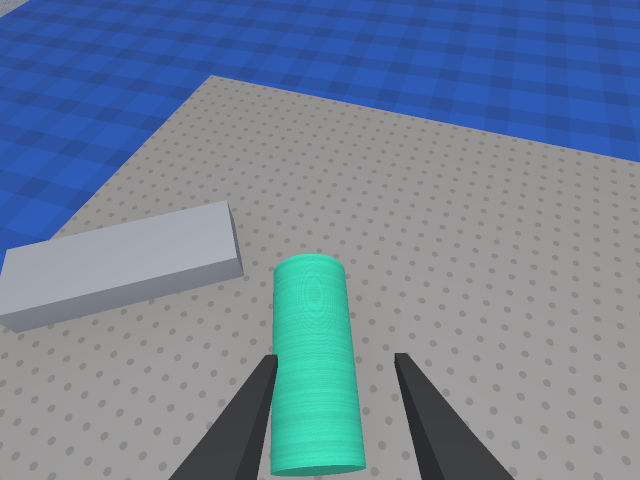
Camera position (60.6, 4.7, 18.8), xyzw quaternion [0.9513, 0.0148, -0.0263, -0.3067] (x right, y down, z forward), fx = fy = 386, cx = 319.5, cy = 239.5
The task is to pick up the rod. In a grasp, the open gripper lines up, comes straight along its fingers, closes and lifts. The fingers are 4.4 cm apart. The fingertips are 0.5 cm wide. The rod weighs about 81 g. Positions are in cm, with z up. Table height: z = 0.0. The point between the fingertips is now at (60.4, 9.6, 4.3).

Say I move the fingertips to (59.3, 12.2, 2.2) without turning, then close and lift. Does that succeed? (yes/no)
yes
